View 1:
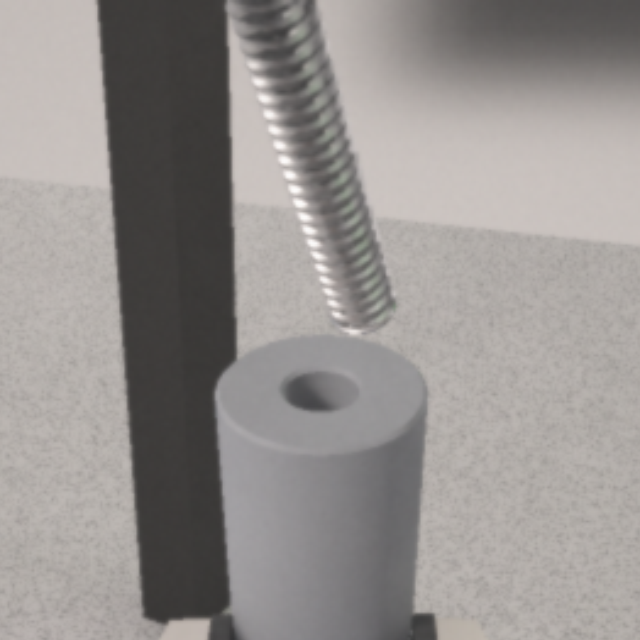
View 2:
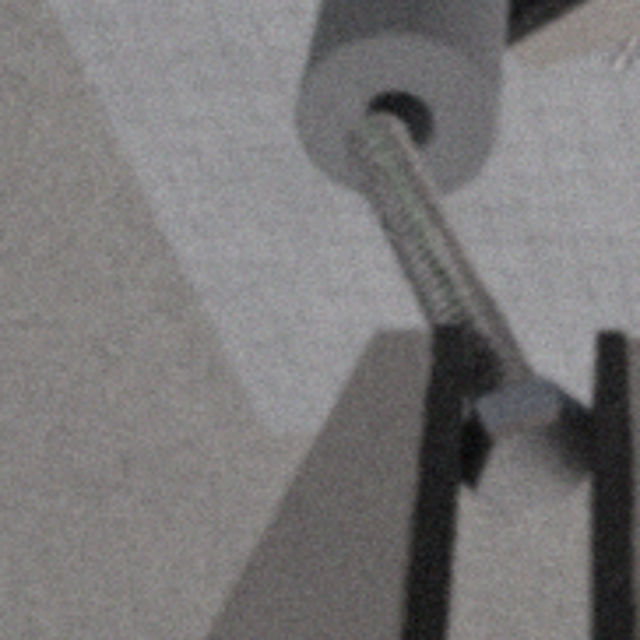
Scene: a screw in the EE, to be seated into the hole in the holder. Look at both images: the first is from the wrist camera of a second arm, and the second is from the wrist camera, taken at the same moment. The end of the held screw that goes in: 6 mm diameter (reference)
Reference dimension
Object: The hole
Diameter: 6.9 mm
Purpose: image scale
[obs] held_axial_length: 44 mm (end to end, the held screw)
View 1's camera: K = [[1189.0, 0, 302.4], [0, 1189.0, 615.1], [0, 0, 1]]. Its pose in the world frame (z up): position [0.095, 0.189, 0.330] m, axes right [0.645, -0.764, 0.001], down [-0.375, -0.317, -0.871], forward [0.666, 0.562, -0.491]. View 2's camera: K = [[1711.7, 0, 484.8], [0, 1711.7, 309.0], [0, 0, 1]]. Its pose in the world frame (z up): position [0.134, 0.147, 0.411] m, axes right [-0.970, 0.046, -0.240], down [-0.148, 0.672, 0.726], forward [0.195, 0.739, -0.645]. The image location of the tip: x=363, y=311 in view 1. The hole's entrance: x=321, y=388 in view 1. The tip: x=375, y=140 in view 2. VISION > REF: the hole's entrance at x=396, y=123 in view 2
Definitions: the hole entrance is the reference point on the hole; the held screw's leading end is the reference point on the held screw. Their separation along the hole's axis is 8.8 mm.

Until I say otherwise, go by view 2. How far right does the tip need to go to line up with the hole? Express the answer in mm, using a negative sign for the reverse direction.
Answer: 1.7

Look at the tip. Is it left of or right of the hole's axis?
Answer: Left

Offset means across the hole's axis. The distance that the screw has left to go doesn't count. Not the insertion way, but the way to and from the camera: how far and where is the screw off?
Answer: 3.7 mm too close to the camera

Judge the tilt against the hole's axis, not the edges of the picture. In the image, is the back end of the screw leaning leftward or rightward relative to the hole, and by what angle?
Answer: Rightward, 20°

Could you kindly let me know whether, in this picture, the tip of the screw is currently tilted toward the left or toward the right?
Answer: The tip is tilted toward the left.
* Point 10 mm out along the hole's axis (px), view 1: x=321, y=289
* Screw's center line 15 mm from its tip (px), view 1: x=321, y=170
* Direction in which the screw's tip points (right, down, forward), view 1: [0.25, 0.49, 0.83]
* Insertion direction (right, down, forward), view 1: [0.01, 0.72, 0.69]
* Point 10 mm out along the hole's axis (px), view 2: x=387, y=183
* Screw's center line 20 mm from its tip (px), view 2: x=440, y=271
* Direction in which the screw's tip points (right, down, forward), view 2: [-0.31, -0.61, 0.73]
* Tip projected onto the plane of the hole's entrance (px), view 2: x=384, y=87
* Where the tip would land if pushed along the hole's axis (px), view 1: x=361, y=398

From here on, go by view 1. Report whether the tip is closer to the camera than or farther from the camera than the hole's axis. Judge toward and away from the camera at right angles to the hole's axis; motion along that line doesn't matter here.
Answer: Closer

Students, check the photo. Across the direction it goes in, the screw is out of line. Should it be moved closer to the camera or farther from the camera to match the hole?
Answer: Farther
